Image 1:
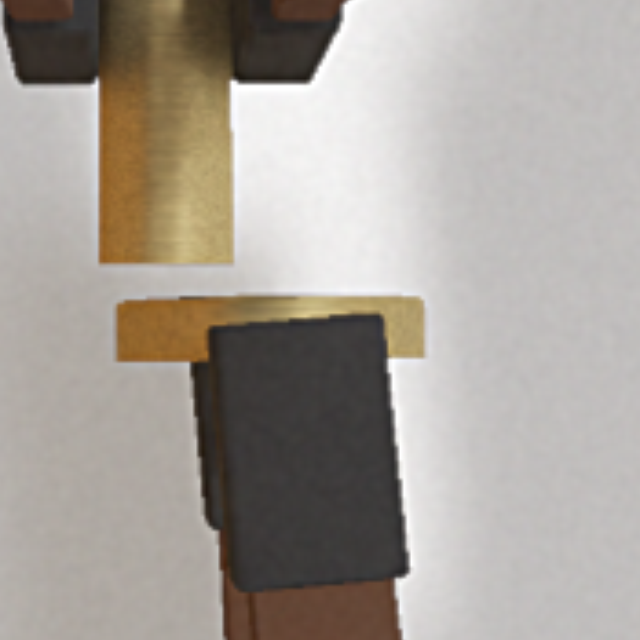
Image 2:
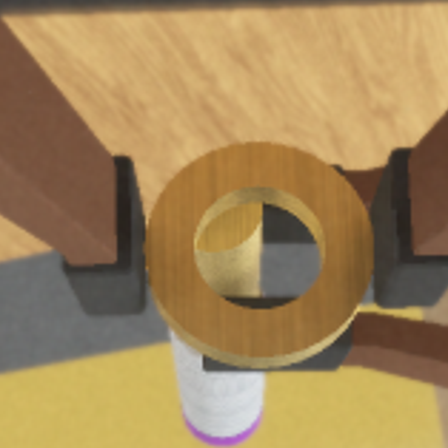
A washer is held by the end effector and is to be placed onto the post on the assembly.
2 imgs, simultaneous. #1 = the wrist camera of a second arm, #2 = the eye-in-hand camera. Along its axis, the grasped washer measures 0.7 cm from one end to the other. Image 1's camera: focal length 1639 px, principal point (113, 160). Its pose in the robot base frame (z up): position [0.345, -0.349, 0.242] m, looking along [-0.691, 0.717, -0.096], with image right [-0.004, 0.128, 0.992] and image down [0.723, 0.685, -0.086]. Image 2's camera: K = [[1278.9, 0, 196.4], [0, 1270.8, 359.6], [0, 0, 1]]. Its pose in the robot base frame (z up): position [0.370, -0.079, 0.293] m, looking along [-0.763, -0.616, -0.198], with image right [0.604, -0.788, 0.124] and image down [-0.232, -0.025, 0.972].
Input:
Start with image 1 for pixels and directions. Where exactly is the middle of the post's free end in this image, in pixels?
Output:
(166, 264)
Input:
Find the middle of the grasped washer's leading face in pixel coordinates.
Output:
(268, 300)
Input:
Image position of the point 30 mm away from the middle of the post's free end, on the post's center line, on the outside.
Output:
(166, 529)
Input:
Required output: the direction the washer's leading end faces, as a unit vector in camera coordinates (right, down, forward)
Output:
[-0.01, -0.99, 0.12]
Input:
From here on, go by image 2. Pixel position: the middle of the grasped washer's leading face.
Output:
(257, 261)
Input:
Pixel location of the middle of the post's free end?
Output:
(213, 206)
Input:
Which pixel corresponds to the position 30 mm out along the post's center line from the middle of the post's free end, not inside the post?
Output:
(209, 120)
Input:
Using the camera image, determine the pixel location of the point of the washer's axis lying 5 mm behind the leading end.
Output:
(259, 250)
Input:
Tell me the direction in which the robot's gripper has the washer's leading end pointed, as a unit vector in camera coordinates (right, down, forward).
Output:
[-0.01, 0.26, 0.97]
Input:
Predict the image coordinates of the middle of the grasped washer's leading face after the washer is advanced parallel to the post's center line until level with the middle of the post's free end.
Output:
(256, 270)
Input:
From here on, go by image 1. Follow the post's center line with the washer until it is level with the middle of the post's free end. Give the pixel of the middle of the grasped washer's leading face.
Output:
(268, 263)
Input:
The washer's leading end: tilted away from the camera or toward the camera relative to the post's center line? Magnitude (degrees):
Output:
away, 2 deg
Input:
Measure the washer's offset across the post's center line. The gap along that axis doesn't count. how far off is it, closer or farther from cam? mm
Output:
closer, 5.8 mm
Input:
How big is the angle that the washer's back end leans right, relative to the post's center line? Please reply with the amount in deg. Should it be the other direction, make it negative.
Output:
1
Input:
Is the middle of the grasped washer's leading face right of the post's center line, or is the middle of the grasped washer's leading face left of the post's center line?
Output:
right
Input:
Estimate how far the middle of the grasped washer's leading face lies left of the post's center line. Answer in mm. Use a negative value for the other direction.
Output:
-11.5
